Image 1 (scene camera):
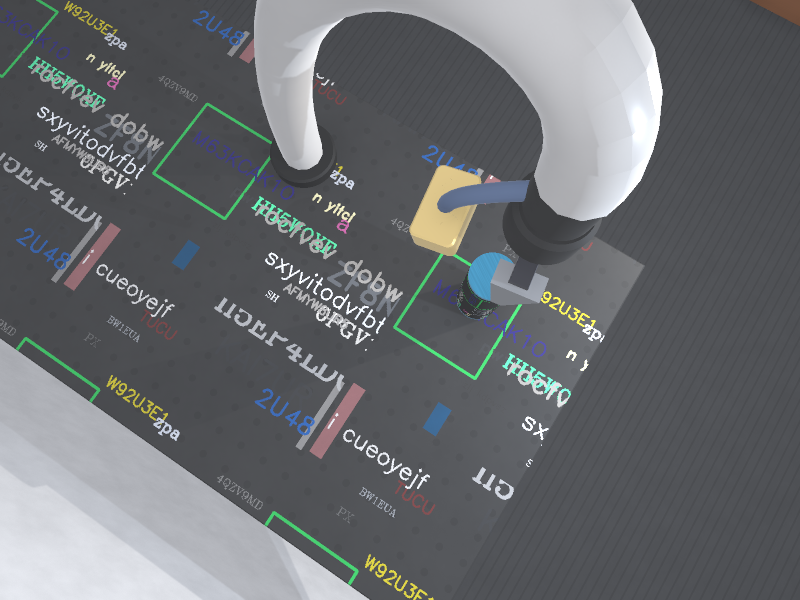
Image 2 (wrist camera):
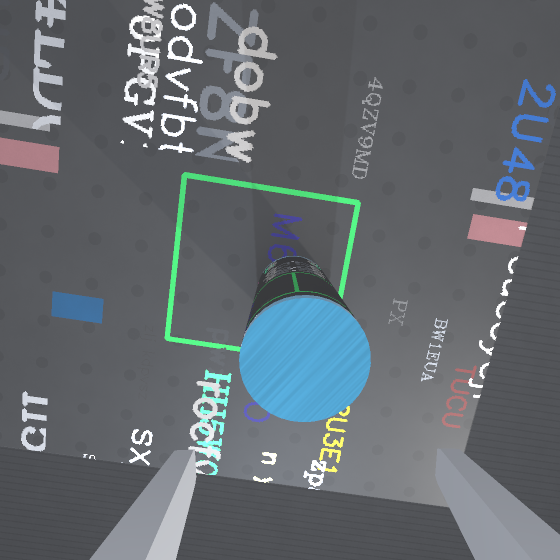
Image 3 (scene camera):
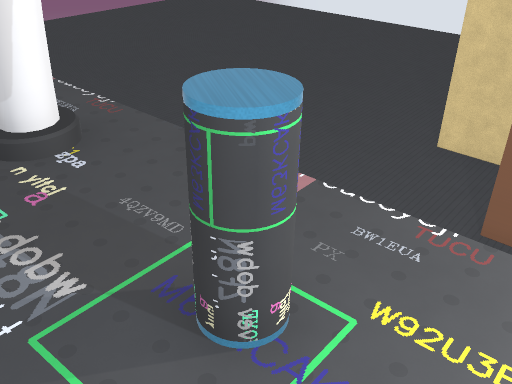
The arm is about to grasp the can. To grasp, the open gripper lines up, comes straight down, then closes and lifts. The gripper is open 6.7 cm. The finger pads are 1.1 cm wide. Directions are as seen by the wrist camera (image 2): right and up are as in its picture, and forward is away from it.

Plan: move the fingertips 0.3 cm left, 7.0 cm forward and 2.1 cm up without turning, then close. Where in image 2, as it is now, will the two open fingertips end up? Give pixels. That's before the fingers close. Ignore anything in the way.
(222, 344) and (367, 343)

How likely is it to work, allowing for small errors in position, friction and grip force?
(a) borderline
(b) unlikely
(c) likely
c

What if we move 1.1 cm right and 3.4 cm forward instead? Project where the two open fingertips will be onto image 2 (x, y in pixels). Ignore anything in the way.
(247, 418) and (429, 417)

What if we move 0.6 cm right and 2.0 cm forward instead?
(228, 434) and (430, 433)

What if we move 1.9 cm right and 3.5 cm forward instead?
(267, 418) and (448, 417)

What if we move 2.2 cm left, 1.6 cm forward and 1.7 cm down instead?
(139, 491) and (348, 490)

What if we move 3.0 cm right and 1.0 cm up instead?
(302, 427) and (542, 426)

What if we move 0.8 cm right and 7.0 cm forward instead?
(247, 389) and (391, 389)
